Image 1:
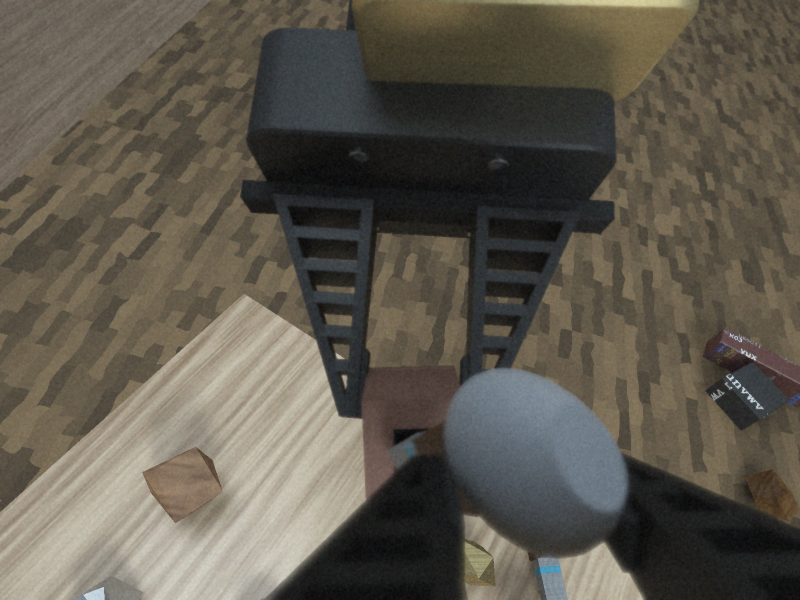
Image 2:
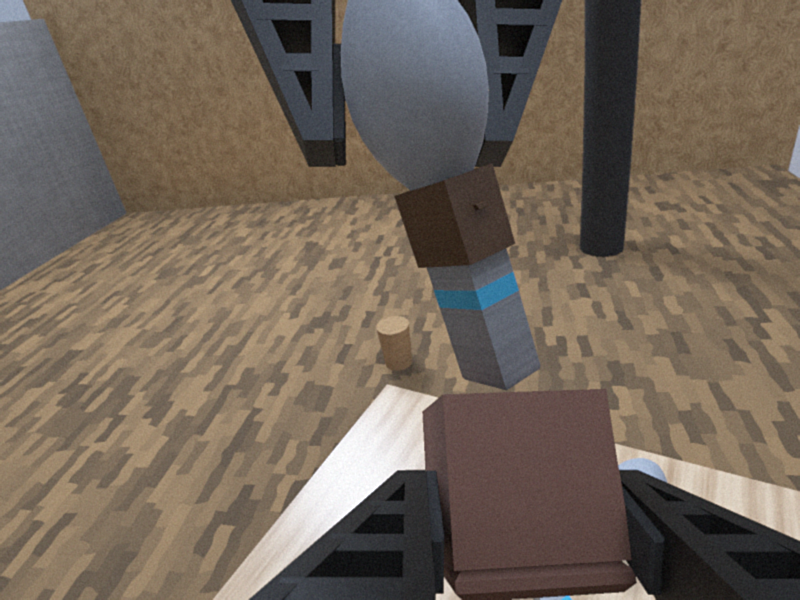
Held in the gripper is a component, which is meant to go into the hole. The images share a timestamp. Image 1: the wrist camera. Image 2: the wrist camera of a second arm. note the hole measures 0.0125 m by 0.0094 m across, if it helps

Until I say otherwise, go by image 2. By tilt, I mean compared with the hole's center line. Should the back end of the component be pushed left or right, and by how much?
Right, 11°
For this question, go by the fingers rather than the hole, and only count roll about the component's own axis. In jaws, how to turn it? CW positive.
+27°
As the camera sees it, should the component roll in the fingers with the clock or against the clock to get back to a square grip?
with the clock
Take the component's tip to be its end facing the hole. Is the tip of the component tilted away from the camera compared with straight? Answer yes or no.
yes
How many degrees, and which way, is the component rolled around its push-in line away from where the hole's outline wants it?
23° counterclockwise.
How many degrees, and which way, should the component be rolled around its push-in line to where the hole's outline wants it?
23° clockwise.
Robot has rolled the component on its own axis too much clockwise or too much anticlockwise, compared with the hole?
anticlockwise
